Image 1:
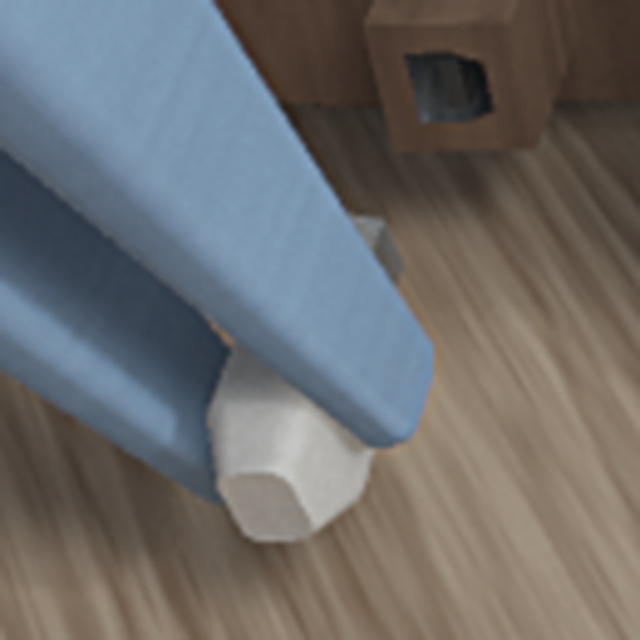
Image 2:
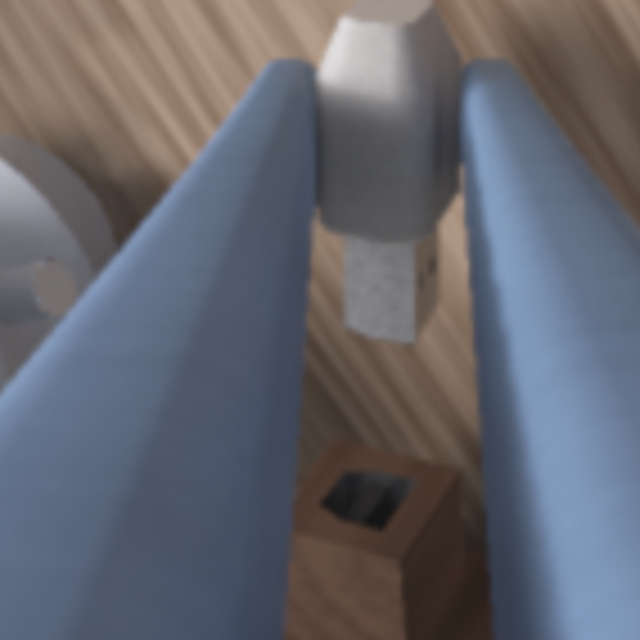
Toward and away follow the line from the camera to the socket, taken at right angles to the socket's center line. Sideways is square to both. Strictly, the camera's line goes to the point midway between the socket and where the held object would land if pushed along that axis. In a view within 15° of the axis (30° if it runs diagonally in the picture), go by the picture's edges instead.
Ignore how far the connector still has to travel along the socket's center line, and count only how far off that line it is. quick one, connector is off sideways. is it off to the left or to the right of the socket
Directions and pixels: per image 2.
to the right

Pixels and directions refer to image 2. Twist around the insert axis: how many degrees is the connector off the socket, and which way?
8°, counterclockwise

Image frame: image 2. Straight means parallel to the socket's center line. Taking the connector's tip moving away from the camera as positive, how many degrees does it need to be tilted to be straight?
5°

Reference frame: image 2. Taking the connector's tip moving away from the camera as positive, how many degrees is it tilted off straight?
-5°

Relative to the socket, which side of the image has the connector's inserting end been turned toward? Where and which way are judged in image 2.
Left

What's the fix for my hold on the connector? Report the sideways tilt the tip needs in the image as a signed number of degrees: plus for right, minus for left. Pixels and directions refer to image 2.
3°
